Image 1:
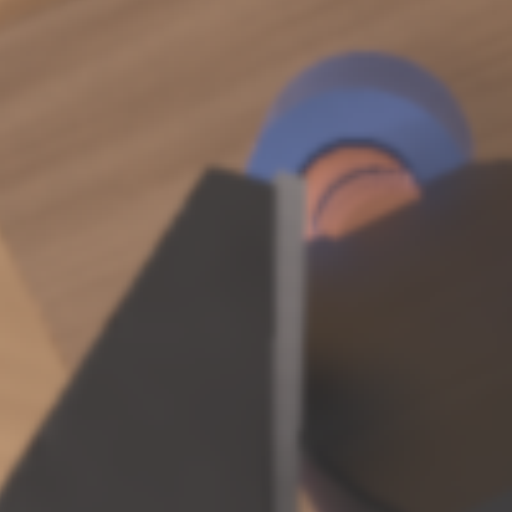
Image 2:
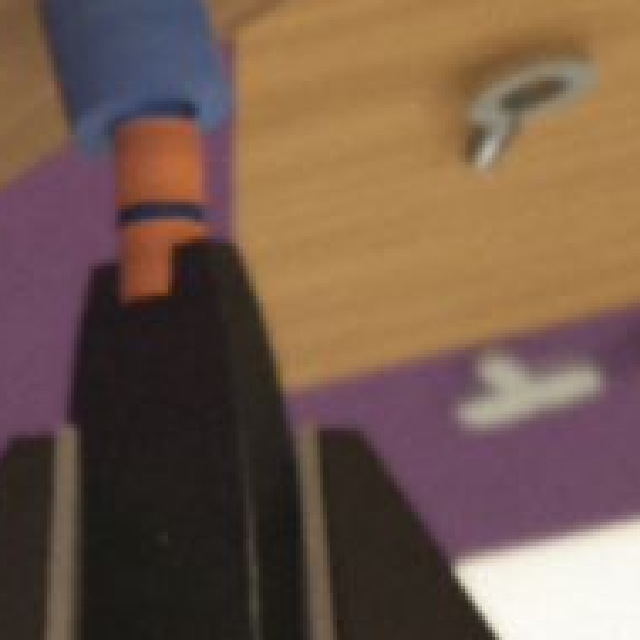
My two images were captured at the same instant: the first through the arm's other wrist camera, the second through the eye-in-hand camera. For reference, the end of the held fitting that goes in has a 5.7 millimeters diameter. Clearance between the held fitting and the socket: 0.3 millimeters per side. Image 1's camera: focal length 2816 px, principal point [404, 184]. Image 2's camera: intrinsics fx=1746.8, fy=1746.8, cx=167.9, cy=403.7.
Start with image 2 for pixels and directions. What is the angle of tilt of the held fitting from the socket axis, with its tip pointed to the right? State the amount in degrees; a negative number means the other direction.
11
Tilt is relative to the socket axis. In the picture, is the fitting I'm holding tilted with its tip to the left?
No
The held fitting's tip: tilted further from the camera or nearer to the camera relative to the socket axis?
nearer
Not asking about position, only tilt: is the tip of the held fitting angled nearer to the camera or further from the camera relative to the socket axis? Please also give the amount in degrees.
nearer, 5°
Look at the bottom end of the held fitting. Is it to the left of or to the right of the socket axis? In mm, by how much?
0 mm
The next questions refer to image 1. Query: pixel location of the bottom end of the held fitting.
[355, 205]
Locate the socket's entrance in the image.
[356, 201]
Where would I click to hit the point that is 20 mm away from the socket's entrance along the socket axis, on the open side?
[332, 320]
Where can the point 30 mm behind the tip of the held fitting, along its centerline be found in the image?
[484, 366]
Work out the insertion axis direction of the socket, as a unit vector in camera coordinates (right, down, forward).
[0.03, -0.23, 0.97]
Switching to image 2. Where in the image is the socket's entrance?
[151, 121]
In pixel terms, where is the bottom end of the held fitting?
[154, 130]
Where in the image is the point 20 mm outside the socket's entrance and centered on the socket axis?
[230, 412]
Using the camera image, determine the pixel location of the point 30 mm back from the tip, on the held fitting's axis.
[184, 597]
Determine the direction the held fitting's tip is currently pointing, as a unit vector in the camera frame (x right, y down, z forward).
[-0.06, -0.99, 0.14]
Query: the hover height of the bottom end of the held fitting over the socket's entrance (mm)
1 mm
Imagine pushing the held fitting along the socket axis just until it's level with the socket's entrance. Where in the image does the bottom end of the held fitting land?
[152, 120]
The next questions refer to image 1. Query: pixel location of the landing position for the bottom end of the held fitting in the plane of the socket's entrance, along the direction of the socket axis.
[356, 202]
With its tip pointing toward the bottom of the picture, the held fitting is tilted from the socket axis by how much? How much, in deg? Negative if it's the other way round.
2
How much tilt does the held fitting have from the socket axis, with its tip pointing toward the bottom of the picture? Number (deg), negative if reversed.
2
